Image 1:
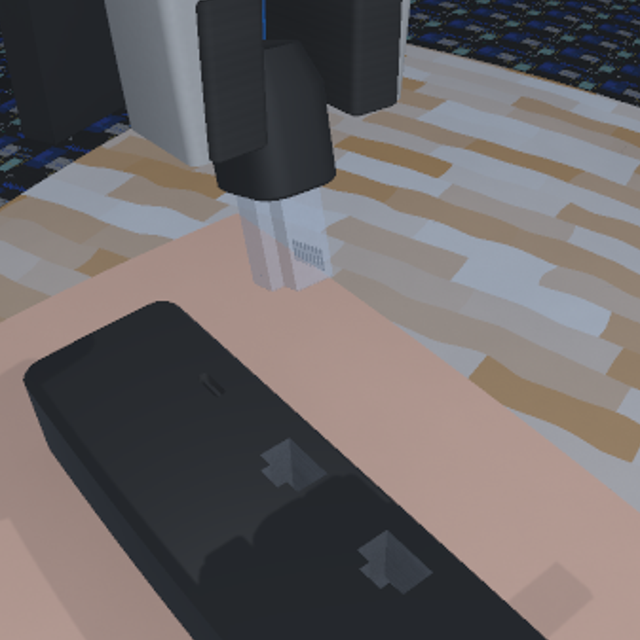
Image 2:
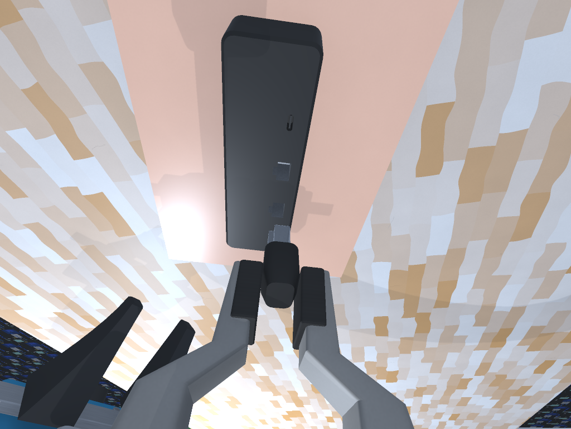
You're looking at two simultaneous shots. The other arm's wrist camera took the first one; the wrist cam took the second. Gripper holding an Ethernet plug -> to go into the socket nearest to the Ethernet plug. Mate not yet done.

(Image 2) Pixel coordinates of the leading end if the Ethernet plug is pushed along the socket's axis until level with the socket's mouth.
(285, 174)
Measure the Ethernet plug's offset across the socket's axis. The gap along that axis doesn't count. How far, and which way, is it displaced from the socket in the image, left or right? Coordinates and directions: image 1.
1.9 mm right
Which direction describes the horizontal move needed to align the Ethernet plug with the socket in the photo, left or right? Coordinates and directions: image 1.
Left
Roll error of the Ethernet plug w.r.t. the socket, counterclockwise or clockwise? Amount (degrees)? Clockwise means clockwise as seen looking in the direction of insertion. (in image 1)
0°
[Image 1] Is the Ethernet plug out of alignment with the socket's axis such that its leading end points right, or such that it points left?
right
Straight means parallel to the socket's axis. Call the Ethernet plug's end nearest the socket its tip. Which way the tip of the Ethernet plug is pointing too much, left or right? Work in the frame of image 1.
It points too much to the right.
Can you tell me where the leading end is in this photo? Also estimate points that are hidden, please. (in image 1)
(292, 275)
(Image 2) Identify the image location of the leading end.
(280, 236)
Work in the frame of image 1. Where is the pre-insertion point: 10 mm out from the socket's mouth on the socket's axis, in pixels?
(290, 427)
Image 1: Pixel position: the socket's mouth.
(293, 464)
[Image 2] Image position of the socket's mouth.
(283, 171)
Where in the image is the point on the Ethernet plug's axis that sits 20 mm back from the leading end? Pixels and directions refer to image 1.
(270, 150)
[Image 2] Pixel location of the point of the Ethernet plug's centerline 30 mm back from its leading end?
(279, 284)
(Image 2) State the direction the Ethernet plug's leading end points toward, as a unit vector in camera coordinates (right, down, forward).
[0.00, -0.53, 0.85]
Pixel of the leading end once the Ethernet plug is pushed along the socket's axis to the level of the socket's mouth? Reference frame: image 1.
(303, 464)
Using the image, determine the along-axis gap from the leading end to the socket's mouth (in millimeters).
43.7 mm
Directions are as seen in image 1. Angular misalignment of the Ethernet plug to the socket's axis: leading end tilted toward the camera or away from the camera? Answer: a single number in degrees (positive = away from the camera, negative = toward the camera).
-12
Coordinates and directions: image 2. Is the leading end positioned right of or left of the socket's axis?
right
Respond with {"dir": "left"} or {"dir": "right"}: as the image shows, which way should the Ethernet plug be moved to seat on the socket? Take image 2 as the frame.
{"dir": "left"}
